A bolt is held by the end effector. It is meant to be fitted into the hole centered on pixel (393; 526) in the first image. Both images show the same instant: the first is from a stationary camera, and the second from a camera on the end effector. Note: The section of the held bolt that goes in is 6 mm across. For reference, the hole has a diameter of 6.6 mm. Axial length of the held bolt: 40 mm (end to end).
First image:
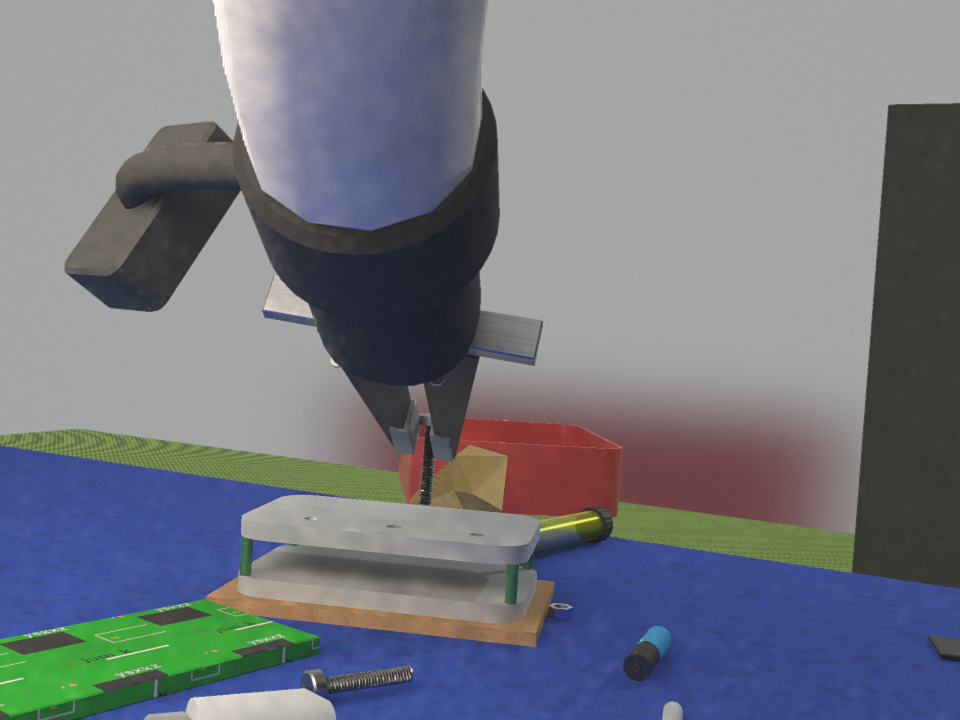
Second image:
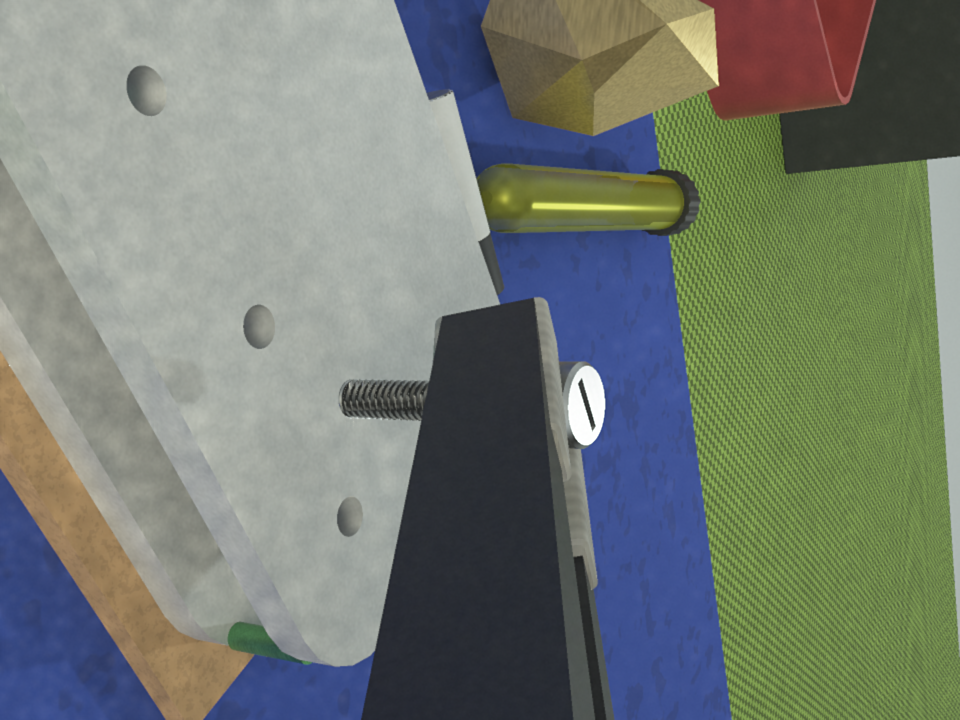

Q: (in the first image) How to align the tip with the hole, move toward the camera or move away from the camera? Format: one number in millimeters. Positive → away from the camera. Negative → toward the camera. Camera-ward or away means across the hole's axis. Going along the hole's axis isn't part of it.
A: 2.1
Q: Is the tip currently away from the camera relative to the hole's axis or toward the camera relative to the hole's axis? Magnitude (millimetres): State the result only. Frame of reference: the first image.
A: Toward, 2.1 mm
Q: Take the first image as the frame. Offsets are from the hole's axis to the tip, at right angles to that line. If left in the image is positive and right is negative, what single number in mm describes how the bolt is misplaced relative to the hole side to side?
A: -13.2 mm
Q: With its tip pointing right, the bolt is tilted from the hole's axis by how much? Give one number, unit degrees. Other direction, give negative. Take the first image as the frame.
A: -1
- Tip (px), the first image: (425, 504)
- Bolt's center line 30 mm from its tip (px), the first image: (430, 436)
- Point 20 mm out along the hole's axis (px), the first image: (396, 481)
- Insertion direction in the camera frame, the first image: [-0.07, 1.00, 0.03]
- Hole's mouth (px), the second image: (259, 326)
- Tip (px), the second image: (349, 398)
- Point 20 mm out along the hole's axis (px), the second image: (364, 323)
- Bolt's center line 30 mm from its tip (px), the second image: (522, 403)
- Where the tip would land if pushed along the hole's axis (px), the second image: (296, 397)
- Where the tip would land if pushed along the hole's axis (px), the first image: (423, 529)
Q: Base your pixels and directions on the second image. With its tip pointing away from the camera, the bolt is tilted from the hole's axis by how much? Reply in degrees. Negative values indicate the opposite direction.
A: 0
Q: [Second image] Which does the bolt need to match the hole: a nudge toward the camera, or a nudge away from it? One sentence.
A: It needs a nudge toward the camera.
